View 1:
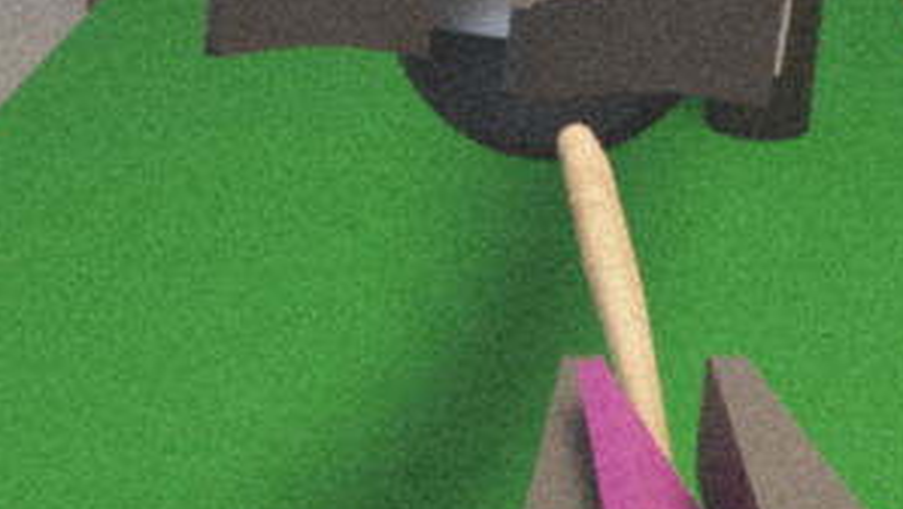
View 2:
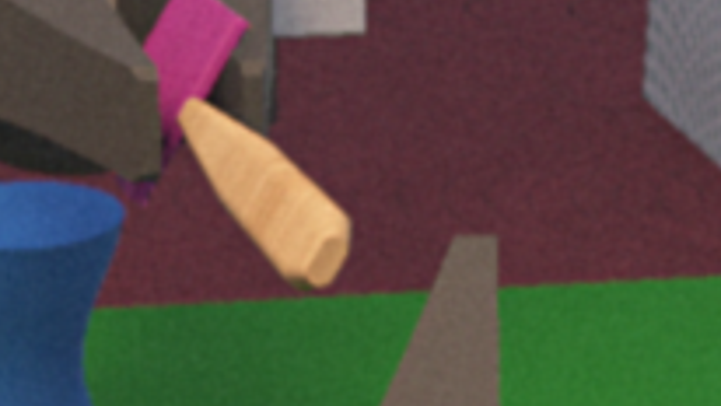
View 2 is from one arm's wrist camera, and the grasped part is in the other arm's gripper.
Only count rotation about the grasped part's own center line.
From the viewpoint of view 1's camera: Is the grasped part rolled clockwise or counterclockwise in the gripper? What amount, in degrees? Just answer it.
counterclockwise, 31°
